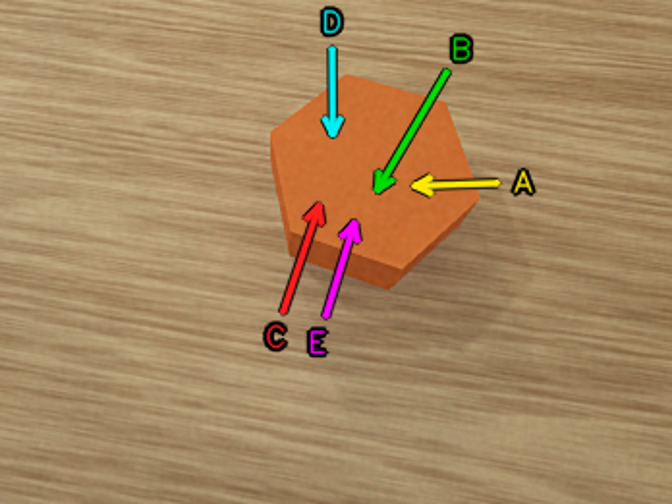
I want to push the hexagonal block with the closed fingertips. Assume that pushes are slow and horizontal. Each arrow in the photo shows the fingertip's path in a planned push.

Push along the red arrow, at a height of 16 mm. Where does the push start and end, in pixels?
From (283, 311) to (319, 206)

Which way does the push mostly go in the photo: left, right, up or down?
up

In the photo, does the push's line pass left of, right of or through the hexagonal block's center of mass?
Left of it

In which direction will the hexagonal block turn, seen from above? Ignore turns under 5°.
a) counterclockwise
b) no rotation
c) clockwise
c
